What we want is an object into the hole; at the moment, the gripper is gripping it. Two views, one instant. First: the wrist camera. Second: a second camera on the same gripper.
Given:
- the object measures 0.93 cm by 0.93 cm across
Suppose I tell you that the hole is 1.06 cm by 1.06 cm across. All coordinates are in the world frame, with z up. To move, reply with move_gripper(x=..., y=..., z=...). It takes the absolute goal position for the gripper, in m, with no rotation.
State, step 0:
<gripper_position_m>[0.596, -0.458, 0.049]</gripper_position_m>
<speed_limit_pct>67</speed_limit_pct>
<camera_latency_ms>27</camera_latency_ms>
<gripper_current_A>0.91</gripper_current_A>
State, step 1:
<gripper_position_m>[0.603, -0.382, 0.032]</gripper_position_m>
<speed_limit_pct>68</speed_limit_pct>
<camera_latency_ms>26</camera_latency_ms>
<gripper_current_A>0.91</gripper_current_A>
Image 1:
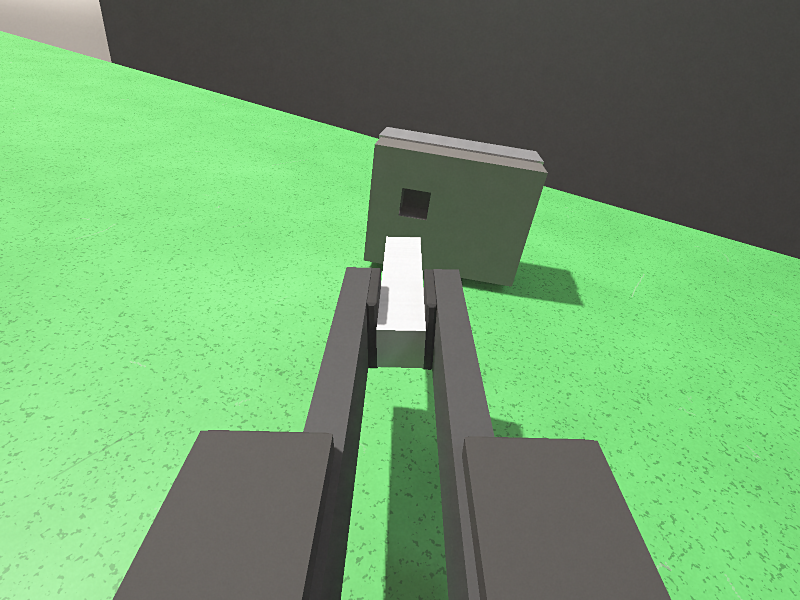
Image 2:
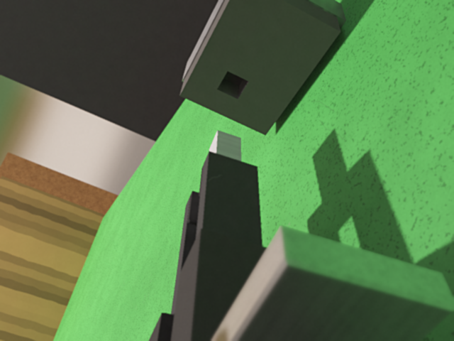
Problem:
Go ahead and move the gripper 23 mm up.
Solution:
move_gripper(x=0.603, y=-0.382, z=0.055)
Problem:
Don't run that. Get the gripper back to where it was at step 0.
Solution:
move_gripper(x=0.596, y=-0.458, z=0.049)
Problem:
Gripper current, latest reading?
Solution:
0.91 A
